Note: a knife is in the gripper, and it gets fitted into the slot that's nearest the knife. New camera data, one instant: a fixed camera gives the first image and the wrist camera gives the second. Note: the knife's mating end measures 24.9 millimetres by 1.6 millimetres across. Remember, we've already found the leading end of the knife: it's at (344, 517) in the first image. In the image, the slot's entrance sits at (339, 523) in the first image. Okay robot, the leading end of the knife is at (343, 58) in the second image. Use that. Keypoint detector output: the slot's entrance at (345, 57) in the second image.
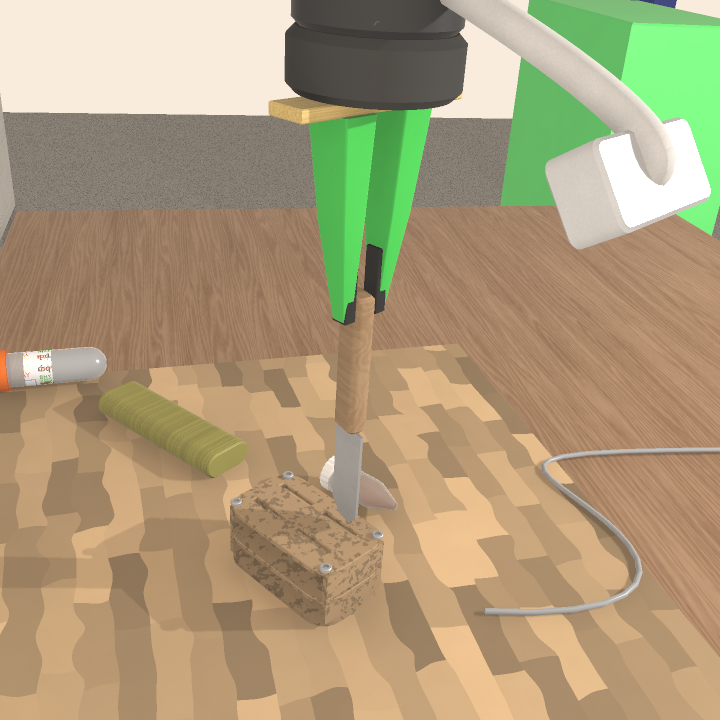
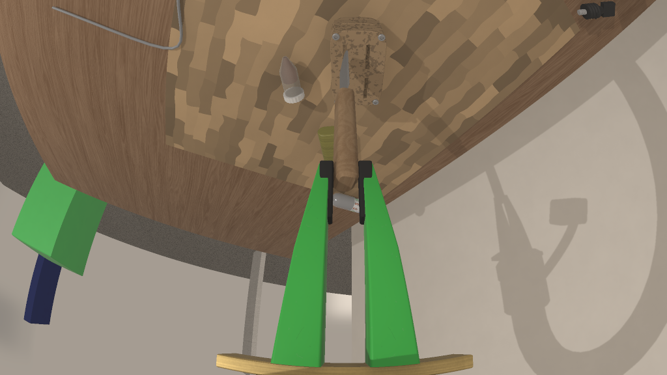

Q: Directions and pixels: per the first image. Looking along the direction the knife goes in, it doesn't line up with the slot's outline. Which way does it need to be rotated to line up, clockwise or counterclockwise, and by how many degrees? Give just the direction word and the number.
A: counterclockwise 14
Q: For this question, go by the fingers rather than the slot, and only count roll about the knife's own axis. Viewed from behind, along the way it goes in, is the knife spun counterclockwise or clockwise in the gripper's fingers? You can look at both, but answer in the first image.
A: clockwise
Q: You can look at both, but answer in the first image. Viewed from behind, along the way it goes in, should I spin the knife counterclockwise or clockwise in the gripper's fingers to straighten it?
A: counterclockwise
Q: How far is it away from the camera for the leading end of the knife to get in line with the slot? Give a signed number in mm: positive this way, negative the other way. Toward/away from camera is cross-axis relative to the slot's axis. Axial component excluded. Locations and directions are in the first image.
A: 0
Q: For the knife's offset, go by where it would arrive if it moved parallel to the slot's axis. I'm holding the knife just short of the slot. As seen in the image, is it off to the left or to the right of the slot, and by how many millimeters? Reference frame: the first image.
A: To the right, 3 mm
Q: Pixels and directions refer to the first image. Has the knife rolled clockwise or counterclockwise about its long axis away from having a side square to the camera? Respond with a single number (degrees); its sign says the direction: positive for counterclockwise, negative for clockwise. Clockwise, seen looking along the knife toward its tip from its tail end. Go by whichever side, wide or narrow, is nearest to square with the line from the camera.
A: +33
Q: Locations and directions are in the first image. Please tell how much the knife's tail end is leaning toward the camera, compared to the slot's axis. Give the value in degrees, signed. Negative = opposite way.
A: 0
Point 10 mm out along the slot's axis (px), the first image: (340, 509)
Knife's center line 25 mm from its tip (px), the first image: (346, 481)
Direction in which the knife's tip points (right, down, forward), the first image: [-0.06, 0.88, 0.47]
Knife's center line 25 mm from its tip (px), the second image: (343, 71)
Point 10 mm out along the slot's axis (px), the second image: (345, 62)
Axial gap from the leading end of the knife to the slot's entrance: 5 mm
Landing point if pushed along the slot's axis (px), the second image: (343, 55)
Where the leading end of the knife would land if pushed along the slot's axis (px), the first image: (343, 523)
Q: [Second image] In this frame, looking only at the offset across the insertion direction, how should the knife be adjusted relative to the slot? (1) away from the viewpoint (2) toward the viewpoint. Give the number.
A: 1
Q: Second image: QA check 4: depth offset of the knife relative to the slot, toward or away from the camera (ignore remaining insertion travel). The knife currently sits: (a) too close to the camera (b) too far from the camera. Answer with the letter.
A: a
